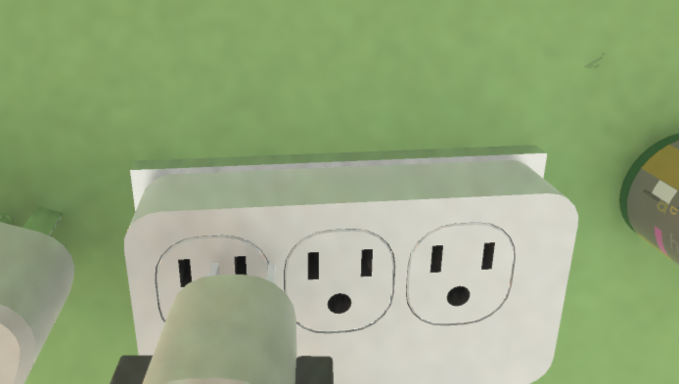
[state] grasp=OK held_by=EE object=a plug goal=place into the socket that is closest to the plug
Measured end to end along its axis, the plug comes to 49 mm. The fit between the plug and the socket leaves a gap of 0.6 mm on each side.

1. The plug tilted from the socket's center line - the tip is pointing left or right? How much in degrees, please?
right, 5 degrees
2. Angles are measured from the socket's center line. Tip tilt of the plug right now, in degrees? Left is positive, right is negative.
-5°
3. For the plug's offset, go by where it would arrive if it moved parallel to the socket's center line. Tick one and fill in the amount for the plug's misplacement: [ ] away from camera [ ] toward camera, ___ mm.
Toward camera, 1 mm
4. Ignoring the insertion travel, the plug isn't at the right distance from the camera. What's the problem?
It's too close to the camera.
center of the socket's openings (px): (214, 290)
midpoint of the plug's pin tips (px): (245, 292)
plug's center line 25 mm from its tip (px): (232, 370)
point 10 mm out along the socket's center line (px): (211, 317)
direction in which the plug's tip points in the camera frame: [0.00, -0.35, 0.94]
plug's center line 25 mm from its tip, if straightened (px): (244, 370)
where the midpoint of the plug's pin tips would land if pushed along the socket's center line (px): (245, 286)
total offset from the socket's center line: 7 mm
